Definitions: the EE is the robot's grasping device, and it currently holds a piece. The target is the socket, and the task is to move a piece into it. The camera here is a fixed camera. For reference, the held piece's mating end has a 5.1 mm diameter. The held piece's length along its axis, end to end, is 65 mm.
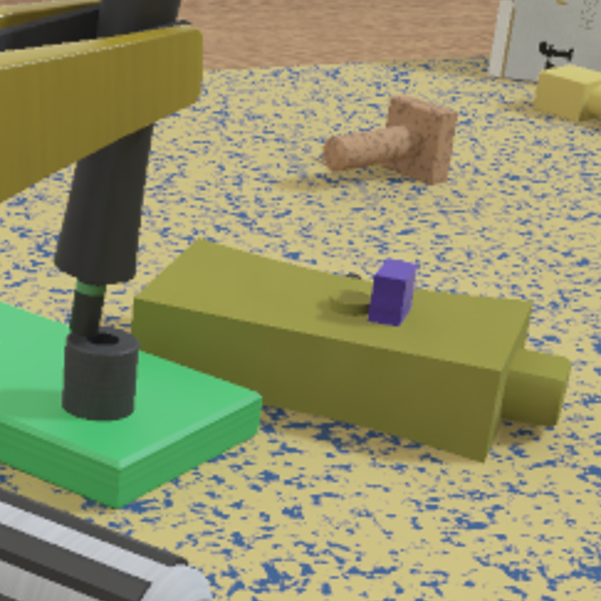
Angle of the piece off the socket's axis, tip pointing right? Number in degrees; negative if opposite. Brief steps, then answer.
Tip at (83,330)
50 mm back along its center line: (134,33)
If it were straight, that would be at (102,27)
The difference has a component of 32.4 px right
At about 6.49 px/mm, that's 32.4 / 6.49 = 5.0 mm
Its back end leans asin(5.0 / 50) = 6° that way, so its tip points left
Answer: -6
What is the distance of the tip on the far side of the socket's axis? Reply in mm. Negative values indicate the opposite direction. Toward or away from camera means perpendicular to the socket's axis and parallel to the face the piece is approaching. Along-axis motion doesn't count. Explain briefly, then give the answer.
Tip at (83,330), socket at (102,339)
Gap along the axis ≈ 1.6 mm
Pushed straight in, it lands at (82,339)
Its miss has a component of 1.6 px towards the camera
Scale that way ≈ 2.21 px/mm
Offset = 1.6 / 2.21 = 0.7 mm
Answer: -0.7
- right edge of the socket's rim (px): (119,340)
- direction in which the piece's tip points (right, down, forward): [-0.19, 0.85, 0.49]
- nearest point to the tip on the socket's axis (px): (103,330)
